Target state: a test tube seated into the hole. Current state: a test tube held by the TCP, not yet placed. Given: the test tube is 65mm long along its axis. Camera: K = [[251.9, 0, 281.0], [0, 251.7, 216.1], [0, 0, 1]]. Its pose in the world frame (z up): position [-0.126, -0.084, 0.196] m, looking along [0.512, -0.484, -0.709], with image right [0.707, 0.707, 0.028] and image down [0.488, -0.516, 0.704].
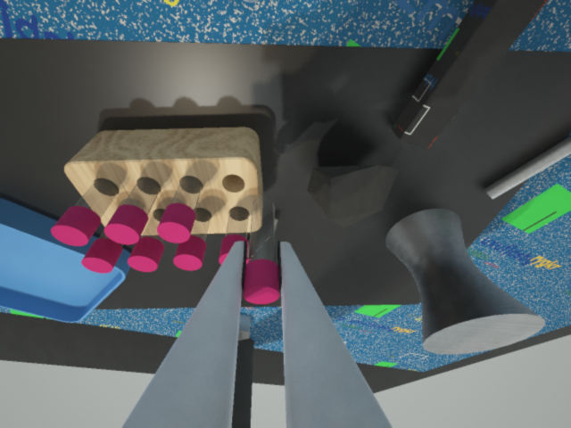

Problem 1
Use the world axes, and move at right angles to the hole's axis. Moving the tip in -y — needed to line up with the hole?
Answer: Yes

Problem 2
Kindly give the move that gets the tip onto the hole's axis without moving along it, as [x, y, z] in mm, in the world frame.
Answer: [-16.6, -6.6, 0.0]

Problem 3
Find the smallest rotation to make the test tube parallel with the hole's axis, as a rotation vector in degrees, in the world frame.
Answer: [0, -1, 0]

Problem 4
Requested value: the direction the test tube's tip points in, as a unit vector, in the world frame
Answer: [-0.01, -0.01, -1.00]

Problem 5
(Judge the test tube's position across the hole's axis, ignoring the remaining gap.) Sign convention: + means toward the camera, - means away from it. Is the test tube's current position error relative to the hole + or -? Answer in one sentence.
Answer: The error is -.

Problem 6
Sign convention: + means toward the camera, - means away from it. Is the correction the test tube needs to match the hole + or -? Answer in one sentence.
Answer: The correction is +.

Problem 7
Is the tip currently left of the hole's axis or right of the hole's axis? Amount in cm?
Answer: 1.74 cm right

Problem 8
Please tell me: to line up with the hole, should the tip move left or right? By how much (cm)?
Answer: 1.74 cm left

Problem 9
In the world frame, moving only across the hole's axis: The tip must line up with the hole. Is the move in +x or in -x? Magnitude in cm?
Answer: 1.66 cm -x

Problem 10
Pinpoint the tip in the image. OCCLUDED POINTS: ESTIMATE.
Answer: (263, 193)

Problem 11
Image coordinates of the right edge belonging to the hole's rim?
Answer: (244, 185)

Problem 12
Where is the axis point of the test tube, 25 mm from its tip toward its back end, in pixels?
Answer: (262, 224)

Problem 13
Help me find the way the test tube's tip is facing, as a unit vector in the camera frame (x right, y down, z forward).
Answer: [-0.04, -0.71, 0.71]

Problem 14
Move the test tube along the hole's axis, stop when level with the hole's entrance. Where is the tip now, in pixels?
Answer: (263, 193)
